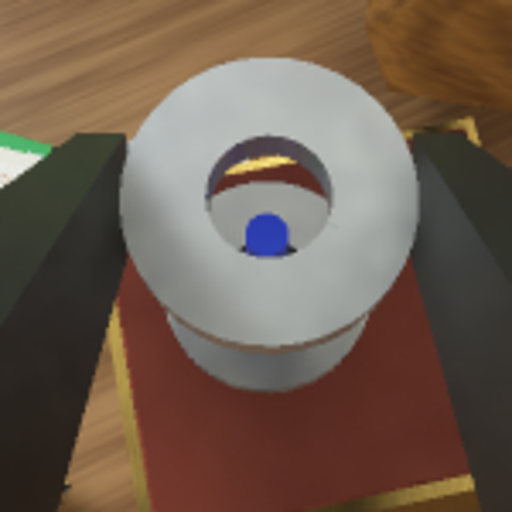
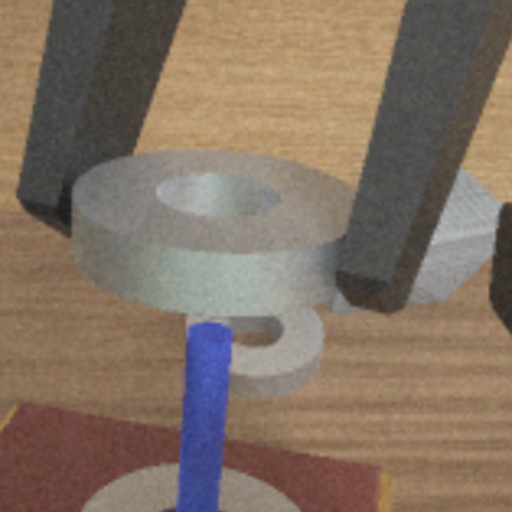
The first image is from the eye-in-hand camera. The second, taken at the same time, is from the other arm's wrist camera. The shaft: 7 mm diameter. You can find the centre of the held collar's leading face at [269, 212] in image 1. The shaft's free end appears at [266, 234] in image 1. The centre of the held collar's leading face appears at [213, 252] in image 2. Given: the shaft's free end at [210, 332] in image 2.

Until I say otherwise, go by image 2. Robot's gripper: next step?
It's lined up and straight, so push it straight on.
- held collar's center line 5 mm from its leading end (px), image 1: [269, 203]
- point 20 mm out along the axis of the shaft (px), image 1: [266, 200]
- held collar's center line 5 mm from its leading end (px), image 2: [215, 220]
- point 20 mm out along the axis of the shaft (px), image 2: [219, 210]
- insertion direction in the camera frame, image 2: [-0.04, 0.91, 0.41]
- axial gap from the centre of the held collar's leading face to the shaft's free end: 13.4 mm
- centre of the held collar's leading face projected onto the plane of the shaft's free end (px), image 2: [208, 332]
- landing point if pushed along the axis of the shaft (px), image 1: [269, 234]
